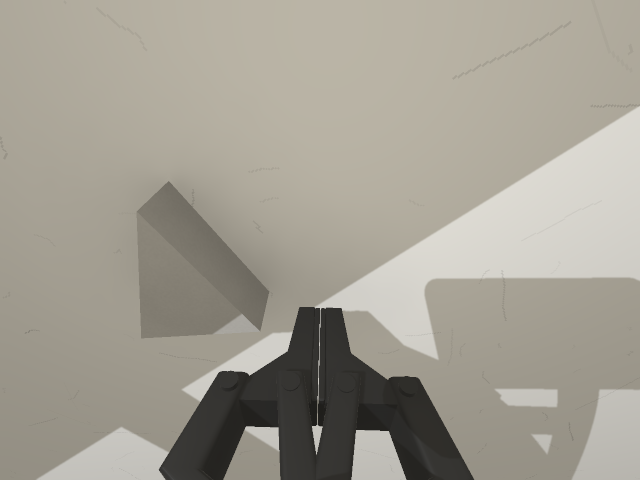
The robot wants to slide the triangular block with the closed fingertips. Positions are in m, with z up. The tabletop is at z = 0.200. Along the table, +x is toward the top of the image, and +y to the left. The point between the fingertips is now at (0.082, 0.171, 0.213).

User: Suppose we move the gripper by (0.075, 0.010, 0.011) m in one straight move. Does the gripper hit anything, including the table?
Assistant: No

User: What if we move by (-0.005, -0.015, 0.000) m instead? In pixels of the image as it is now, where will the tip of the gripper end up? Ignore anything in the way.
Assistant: (364, 332)
